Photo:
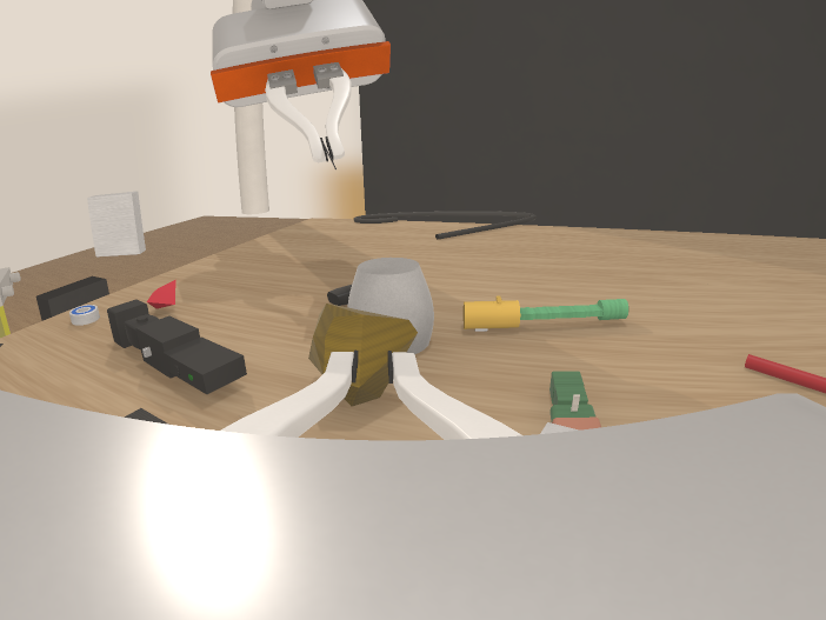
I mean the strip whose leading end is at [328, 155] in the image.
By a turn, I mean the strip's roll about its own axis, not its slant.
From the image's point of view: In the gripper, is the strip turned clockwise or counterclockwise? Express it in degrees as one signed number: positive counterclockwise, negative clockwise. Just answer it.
15
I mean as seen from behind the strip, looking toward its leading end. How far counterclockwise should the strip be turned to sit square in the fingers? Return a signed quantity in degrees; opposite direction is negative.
15
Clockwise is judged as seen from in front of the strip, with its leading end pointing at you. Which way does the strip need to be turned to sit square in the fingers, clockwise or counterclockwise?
clockwise
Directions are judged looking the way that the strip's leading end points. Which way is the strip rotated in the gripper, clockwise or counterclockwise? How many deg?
clockwise, 15°
